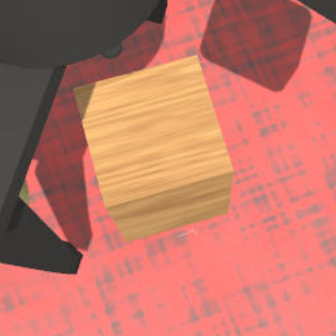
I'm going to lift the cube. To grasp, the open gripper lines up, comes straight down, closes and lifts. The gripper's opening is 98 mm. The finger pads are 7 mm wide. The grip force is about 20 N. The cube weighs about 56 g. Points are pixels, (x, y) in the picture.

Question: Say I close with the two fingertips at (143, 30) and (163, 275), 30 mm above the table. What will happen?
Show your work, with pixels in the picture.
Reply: Way in: clear.
The fingers overlap it by 15 mm from their tips.
Width at the pads: 46 mm
Once gripped, the pads press on it about 10° from head-on.
Weight: about 56 g
Center of mass: (158, 157), 1 mm horizontally from the middle of where it's gripped
The pads can hold that.
Answer: It's held firmly, and lifts cleanly.
